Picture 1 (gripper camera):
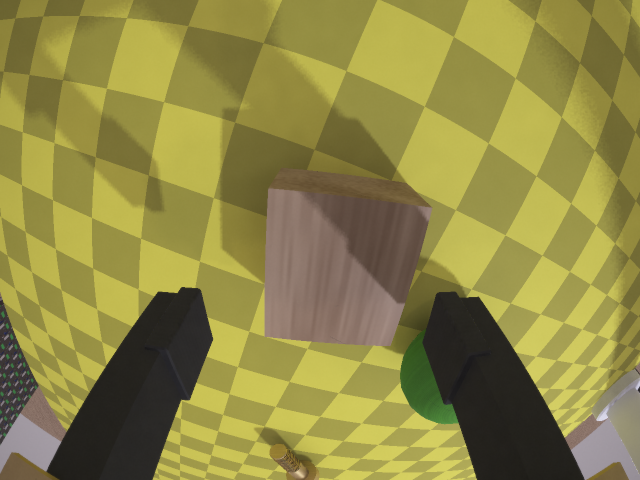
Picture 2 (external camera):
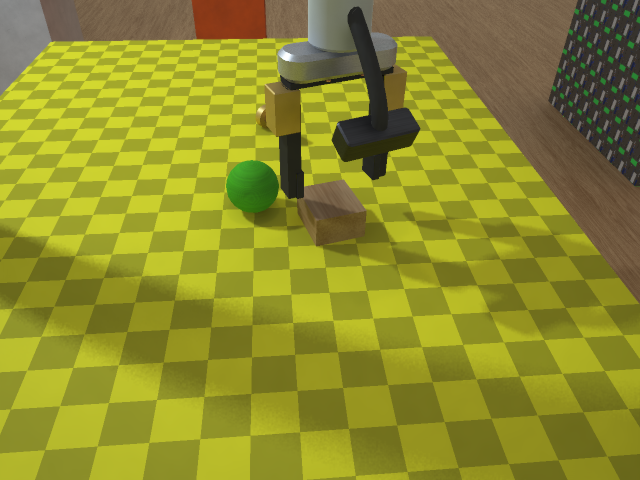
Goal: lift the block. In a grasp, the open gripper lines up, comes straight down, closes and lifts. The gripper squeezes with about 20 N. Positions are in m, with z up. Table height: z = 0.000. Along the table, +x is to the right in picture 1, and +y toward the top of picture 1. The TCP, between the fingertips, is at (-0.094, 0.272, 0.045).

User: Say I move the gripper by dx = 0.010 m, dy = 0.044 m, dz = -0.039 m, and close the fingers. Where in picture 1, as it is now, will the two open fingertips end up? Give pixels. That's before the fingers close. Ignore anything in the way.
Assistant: (246, 164) and (436, 170)

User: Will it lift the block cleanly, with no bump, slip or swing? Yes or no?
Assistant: Yes
